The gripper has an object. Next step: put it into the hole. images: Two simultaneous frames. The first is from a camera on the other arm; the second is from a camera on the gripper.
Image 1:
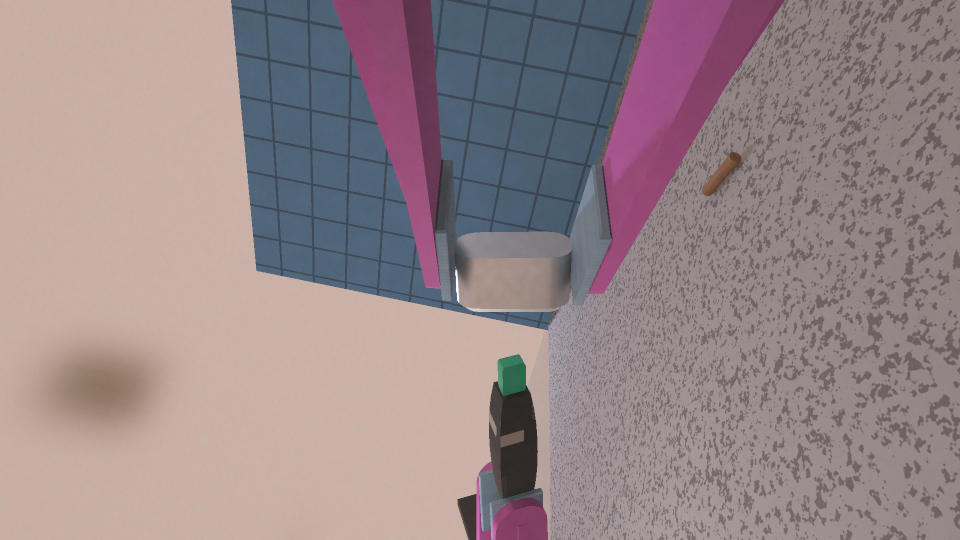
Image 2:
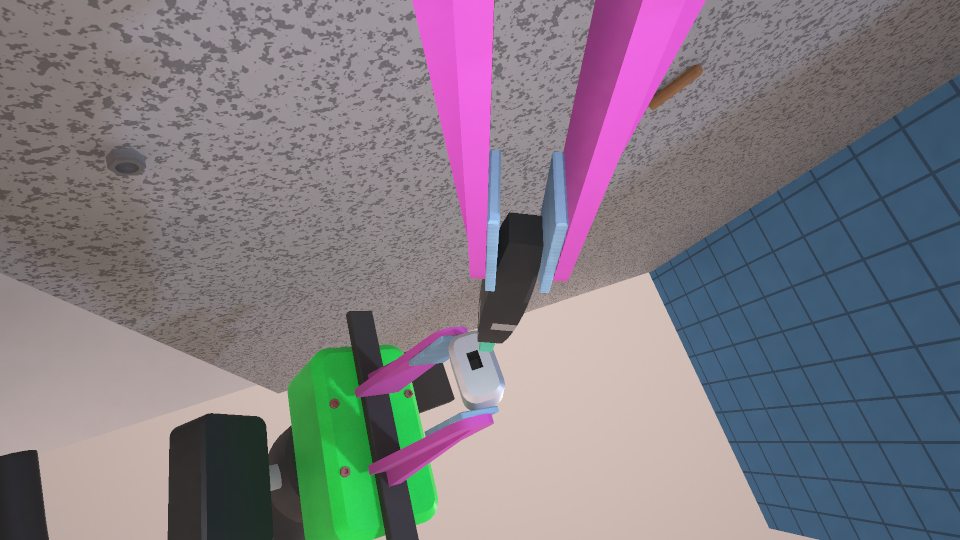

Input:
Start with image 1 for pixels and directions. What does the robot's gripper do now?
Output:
Swing the object's tail end 7° nearer to the camera, pivoting on its tip. Twist it 21° anticlockwise, as seen from its tail end. Shift the object 2.2 mm to the right and 3.3 mm nearer to the camera. Then slide it straight in.
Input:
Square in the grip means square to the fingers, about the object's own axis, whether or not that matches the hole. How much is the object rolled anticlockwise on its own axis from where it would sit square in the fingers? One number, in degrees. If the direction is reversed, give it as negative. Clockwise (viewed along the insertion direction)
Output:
0
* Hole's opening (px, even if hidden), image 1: [518, 299]
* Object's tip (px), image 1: [511, 360]
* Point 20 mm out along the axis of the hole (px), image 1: [518, 361]
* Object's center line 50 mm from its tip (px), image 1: [513, 467]
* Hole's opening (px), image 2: [474, 360]
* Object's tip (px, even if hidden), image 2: [485, 343]
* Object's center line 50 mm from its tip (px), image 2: [511, 270]
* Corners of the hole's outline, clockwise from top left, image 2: [466, 353], [477, 349], [483, 366], [471, 370]
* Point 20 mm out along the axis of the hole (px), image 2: [474, 342]
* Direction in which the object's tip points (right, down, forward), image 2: [-0.13, 0.52, 0.85]
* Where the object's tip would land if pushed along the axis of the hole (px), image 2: [484, 362]
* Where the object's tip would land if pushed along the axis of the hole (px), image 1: [510, 293]
